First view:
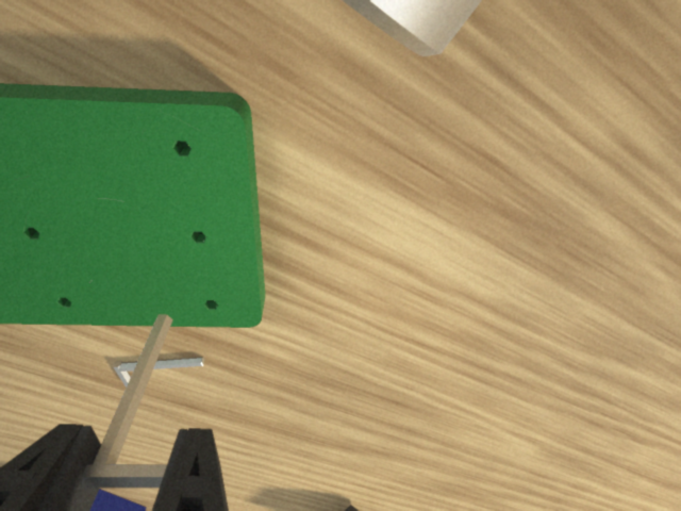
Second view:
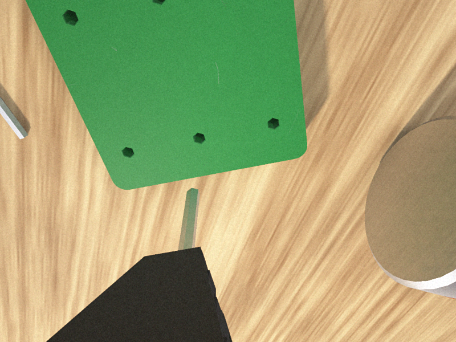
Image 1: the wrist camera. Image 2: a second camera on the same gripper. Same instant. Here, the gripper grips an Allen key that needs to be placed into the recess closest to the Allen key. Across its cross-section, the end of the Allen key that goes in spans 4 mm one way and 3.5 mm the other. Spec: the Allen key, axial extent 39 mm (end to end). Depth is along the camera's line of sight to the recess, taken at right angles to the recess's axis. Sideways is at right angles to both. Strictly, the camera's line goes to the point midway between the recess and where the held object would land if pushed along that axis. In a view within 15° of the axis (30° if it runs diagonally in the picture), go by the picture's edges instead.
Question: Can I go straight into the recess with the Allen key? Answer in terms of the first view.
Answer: Yes. It's lined up and straight, so slide it straight in.
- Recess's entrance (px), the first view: x=198, y=237
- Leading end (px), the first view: x=164, y=319
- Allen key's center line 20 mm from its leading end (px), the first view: x=134, y=390
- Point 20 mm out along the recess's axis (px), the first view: x=180, y=279
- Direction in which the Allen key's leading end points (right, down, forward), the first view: [-0.02, -0.61, 0.79]
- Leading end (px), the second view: x=193, y=192
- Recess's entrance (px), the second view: x=199, y=138
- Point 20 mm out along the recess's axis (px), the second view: x=196, y=166
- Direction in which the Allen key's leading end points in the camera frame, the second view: [-0.01, -0.55, 0.84]
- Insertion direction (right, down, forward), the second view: [-0.02, -0.54, 0.84]
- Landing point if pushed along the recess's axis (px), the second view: x=199, y=138
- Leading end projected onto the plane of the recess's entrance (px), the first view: x=199, y=237
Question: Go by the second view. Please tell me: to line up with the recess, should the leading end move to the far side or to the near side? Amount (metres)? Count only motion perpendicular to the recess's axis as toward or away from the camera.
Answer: Near side, 0.0002 m
